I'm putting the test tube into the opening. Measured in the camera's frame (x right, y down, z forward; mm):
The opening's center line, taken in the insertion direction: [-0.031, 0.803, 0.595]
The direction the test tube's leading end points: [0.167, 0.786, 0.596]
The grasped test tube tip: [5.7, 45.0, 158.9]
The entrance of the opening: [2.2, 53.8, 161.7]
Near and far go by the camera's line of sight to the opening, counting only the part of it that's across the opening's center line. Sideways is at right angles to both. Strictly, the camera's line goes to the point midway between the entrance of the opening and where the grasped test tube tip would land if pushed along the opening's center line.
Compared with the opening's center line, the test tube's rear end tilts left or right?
left
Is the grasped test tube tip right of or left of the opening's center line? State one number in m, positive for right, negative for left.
+0.0030
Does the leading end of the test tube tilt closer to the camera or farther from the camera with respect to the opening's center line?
farther
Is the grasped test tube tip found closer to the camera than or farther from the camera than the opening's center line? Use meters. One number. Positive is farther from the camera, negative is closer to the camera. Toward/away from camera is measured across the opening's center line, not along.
+0.0033
